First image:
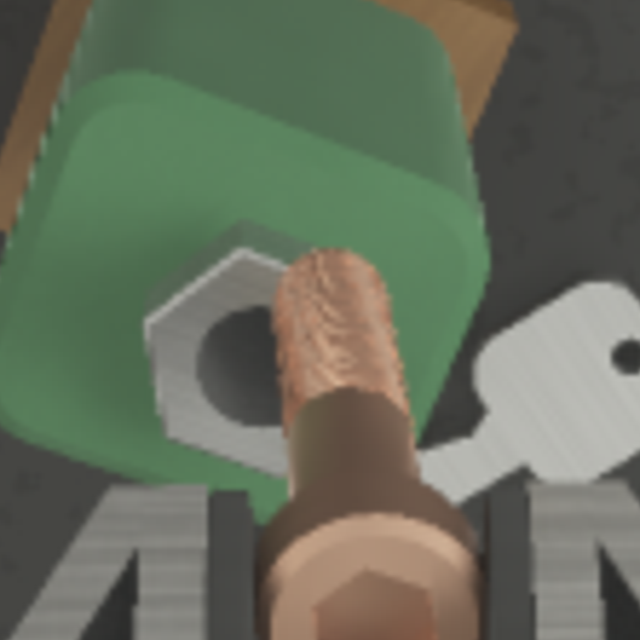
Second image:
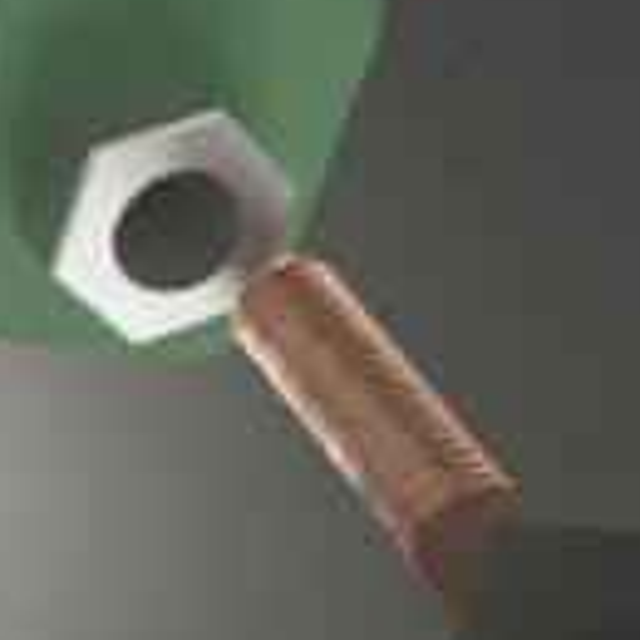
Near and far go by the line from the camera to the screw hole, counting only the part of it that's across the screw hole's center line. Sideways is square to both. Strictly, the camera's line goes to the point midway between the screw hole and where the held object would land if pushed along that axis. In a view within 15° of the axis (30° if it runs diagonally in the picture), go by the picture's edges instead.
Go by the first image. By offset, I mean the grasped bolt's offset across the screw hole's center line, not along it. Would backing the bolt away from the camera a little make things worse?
No
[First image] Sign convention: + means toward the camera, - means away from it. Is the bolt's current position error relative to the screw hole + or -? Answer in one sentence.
The error is +.
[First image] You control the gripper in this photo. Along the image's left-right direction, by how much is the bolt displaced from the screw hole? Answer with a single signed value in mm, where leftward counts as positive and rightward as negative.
-5 mm
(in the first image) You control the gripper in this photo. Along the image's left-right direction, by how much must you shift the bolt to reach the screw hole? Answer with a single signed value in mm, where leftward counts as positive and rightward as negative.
+5 mm
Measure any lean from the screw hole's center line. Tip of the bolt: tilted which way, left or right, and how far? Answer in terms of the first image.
2.1° to the left
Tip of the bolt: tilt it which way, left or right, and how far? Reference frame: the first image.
2.1° to the right
